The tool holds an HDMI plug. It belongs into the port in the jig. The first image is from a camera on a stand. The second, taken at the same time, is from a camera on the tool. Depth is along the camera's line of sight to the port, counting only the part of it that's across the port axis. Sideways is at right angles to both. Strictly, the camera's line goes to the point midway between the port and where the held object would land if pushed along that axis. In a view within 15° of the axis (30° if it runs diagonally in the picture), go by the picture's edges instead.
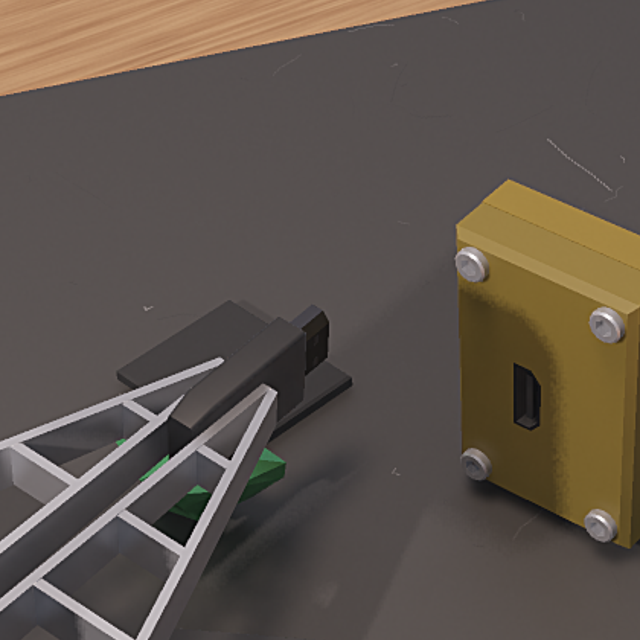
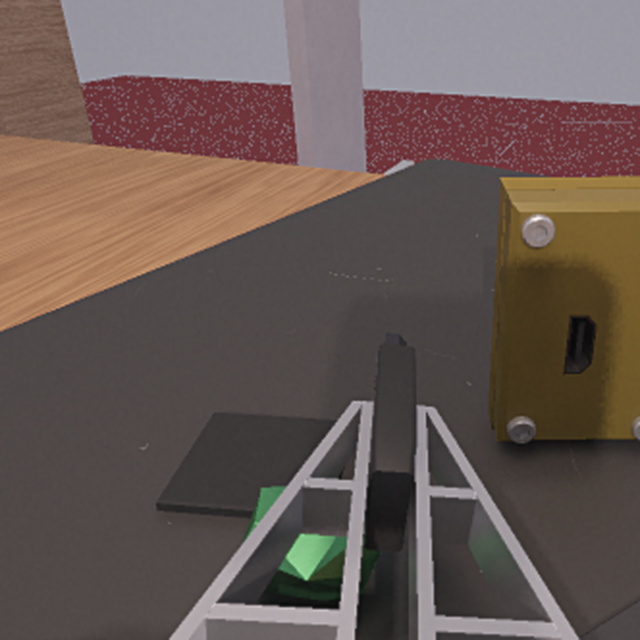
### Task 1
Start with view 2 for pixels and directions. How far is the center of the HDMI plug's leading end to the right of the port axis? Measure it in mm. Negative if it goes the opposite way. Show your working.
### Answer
Leading end at [393, 361], port at [580, 345]
Gap along the axis ≈ 11.0 mm
Pushed straight in, it lands at [394, 334]
Its miss has a component of 179.2 px left
Scale that way ≈ 4.38 px/mm
Offset = 179.2 / 4.38 = 40.9 mm
Final answer: -40.9

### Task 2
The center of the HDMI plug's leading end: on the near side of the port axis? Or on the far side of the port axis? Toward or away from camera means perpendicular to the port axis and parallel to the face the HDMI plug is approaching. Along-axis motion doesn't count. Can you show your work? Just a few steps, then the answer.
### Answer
View 2: leading end at [393, 361], port at [580, 345]
View 1: leading end at [320, 334], port at [527, 399]
Let g be the gap along the axis, d the offset away from view 2's camera, and s the offset to the right in view 2
s ≈ -40.9 mm
In view 2 it looks -12.0 mm out along the axis: 0.57 g + 0.8 d + 0.2 s = -12.0
In view 1 it looks -37.8 mm across the axis (down is positive): 0.72 d + 0.7 s = -37.8
Solving: g = 11.2 mm, d = -12.7 mm
Final answer: near side

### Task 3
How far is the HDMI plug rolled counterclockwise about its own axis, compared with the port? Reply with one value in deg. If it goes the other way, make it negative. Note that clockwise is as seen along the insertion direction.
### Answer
-7
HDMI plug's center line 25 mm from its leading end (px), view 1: [239, 402]
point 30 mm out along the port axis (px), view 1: [435, 485]
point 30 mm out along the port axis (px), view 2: [618, 428]
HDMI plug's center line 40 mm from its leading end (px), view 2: [388, 501]
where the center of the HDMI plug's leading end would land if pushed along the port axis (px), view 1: [354, 305]

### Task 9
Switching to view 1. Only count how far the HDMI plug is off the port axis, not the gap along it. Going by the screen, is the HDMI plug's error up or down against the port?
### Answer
The error is up on the screen.

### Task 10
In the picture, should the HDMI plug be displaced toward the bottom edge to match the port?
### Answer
Yes

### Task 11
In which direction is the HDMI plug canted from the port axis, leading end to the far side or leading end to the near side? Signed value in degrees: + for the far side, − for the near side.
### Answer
0

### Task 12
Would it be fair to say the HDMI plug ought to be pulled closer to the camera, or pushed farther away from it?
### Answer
pulled

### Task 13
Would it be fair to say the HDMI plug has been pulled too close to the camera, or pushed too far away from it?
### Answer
pushed
